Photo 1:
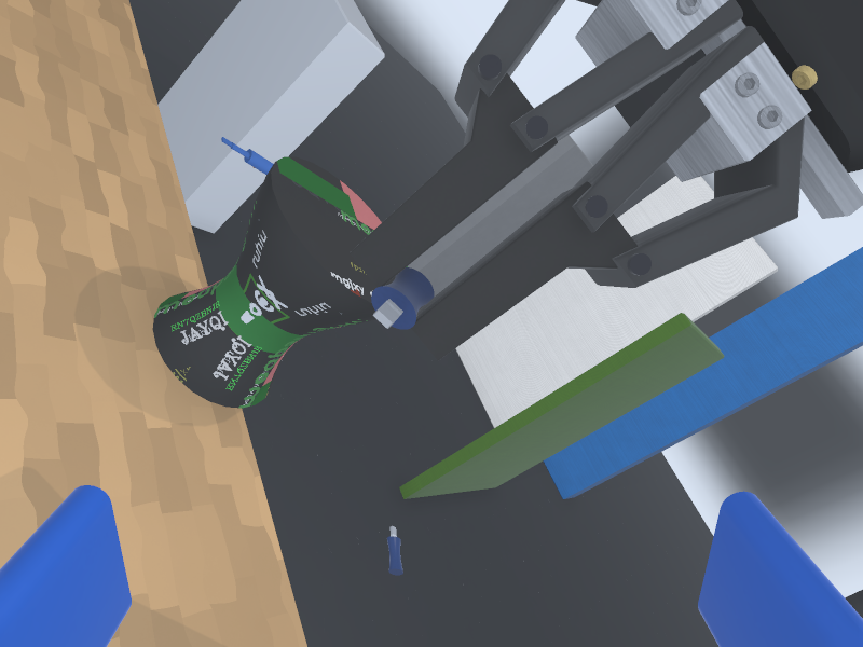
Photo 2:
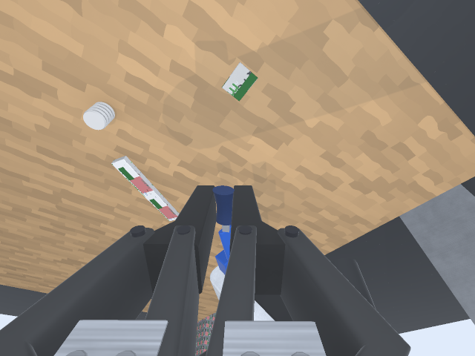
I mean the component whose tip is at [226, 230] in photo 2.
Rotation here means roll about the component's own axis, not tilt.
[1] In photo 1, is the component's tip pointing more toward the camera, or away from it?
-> toward
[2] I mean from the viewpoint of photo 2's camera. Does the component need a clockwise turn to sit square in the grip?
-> no
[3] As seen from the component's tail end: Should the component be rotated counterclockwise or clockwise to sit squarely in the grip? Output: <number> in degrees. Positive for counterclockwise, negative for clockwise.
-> +8
